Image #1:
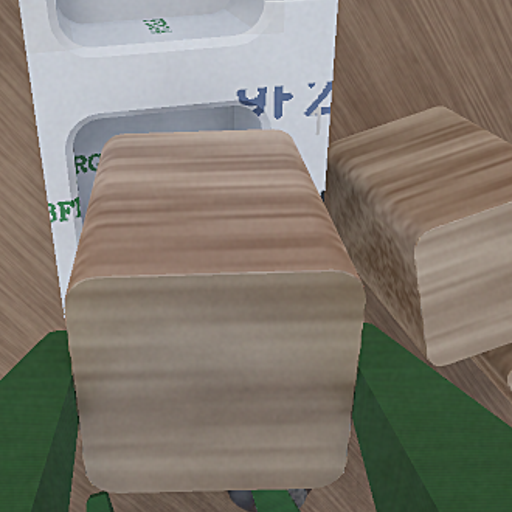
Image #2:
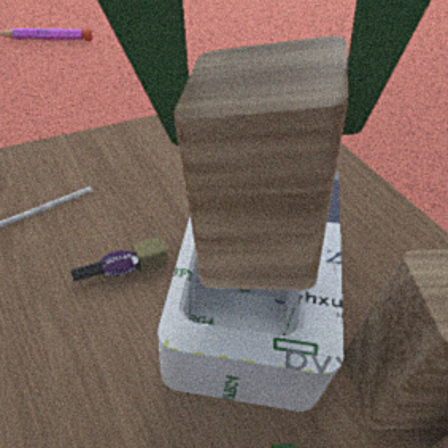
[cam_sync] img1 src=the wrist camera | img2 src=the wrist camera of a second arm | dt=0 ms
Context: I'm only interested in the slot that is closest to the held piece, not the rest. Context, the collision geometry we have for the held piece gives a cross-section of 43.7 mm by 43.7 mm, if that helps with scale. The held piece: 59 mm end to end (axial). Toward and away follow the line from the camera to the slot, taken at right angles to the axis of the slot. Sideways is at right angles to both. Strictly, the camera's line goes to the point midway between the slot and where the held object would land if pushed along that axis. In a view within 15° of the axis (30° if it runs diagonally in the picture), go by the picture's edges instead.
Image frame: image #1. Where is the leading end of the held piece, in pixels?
[199, 219]
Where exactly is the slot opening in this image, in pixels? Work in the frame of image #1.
[173, 203]
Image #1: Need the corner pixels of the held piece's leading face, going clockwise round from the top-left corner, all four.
[99, 134], [297, 128], [287, 294], [113, 299]
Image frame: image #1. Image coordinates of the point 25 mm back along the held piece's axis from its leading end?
[204, 275]
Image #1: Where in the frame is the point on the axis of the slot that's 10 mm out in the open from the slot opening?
[180, 220]
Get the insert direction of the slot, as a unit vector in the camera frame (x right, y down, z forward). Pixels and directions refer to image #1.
[-0.17, -0.45, 0.88]
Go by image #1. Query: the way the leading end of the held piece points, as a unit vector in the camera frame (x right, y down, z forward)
[0.00, -0.45, 0.89]
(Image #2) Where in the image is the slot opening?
[245, 283]
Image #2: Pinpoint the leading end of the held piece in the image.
[260, 250]
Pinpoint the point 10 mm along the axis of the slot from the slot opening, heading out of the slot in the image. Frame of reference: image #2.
[248, 265]
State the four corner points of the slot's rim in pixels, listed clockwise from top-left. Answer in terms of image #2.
[199, 240], [302, 253], [299, 335], [180, 317]
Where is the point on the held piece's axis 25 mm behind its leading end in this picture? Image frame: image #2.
[261, 191]
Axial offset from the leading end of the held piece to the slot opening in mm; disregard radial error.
16.0 mm
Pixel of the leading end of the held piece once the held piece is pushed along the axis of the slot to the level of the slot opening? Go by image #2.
[254, 279]
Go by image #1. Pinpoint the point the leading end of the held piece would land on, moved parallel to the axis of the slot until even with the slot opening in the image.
[186, 191]
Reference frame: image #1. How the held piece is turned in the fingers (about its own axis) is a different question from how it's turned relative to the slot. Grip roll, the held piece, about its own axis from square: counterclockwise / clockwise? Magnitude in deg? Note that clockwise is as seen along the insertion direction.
0°
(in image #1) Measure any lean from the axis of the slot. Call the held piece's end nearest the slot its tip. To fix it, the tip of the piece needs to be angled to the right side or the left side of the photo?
It needs to be angled to the left side.
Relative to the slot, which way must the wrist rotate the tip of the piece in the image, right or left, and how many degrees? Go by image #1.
Left, 9 degrees
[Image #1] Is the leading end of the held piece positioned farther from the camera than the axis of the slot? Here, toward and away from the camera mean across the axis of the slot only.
No
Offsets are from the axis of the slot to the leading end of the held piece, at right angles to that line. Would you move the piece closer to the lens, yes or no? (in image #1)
No
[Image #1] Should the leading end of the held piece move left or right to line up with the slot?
Left
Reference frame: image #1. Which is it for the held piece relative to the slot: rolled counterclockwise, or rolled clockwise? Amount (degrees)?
1° clockwise
